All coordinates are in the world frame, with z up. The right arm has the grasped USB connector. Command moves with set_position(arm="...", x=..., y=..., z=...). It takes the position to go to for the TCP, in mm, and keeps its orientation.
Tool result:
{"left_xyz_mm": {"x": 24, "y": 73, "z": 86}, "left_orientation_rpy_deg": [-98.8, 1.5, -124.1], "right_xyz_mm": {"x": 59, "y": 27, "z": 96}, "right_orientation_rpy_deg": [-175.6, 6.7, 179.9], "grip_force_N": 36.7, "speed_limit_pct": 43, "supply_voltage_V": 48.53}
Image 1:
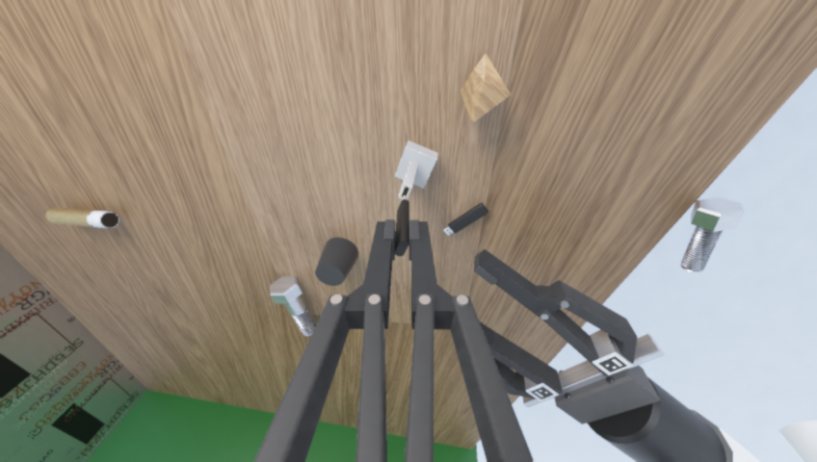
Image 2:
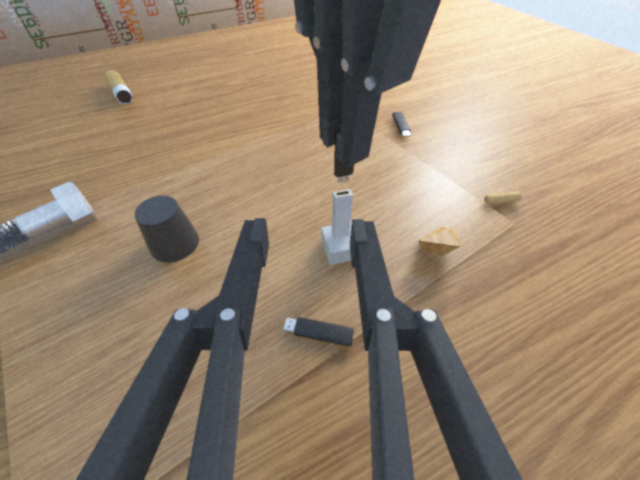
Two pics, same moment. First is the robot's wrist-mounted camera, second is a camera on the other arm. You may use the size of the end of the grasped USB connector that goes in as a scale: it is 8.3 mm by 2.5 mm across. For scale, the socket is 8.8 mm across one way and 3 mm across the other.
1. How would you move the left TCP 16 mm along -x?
set_position(arm="left", x=8, y=73, z=86)
